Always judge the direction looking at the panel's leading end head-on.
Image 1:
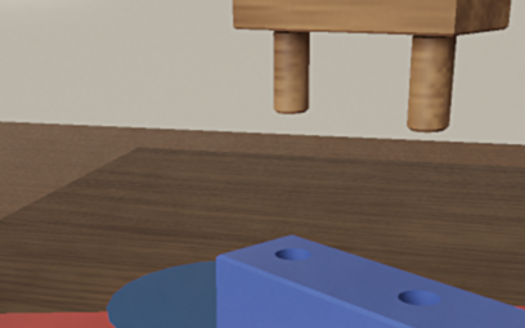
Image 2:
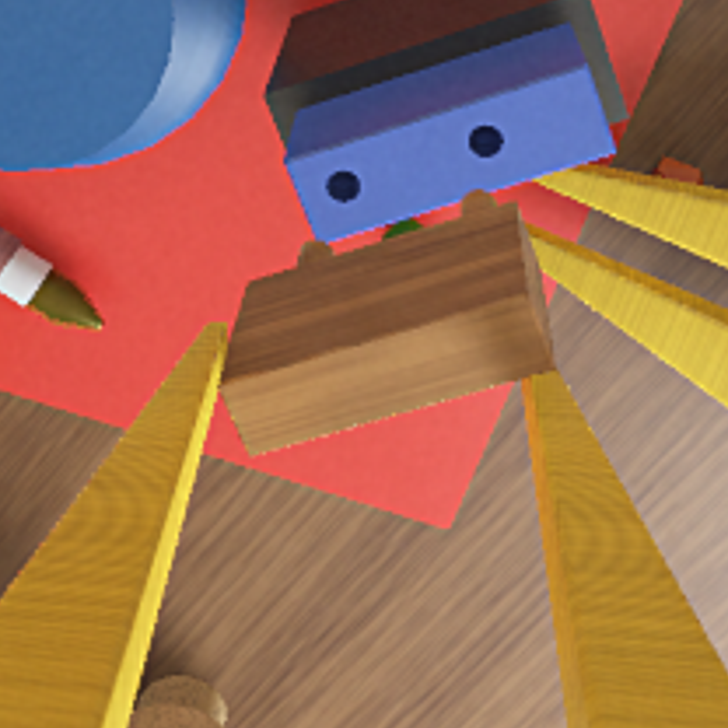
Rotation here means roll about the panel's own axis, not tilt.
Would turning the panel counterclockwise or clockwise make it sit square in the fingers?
counterclockwise
